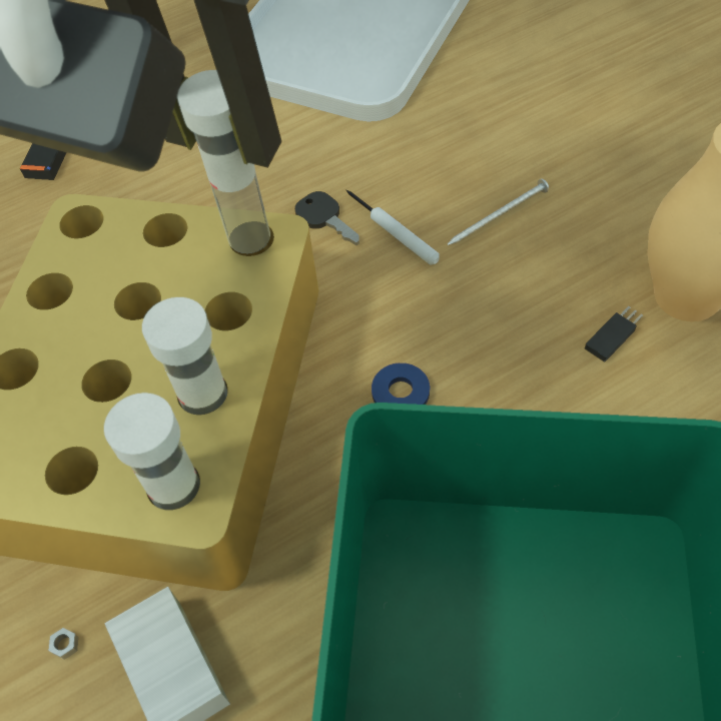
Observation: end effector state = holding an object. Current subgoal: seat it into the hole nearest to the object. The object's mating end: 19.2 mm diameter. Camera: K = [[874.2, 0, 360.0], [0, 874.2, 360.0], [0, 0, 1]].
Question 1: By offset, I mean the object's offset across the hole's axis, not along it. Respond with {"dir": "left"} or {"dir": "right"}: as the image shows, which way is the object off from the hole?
{"dir": "left"}
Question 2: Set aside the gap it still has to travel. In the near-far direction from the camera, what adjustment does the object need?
Move it farther from the camera.
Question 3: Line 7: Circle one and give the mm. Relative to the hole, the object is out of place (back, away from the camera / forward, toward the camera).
Forward, toward the camera, 1 mm
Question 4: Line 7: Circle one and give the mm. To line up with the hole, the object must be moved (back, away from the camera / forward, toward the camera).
Back, away from the camera, 1 mm
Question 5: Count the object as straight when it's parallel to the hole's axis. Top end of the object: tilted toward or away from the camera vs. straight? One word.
toward
